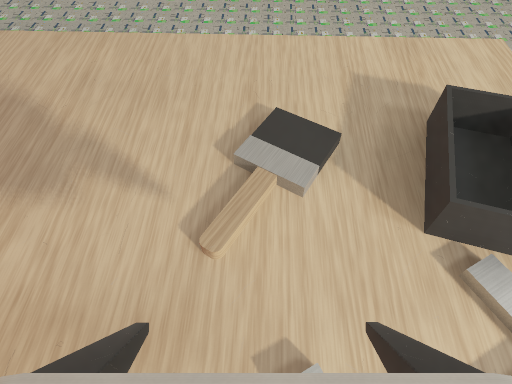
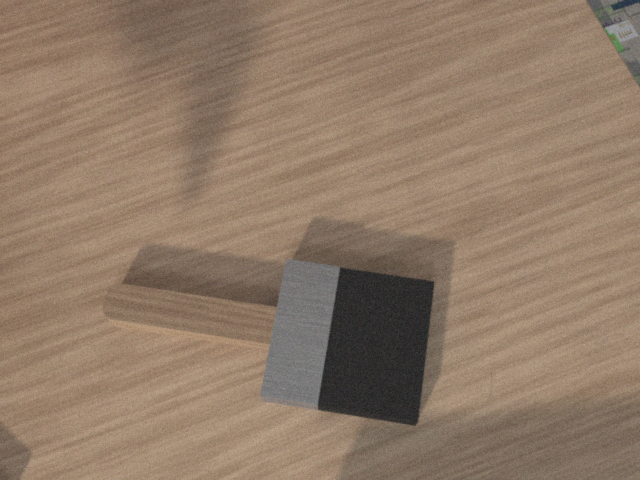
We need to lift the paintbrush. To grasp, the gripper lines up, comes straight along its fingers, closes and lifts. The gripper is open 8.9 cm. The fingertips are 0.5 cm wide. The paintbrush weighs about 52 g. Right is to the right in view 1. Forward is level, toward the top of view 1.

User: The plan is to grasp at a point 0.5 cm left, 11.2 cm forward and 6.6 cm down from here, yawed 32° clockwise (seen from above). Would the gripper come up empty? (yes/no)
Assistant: no
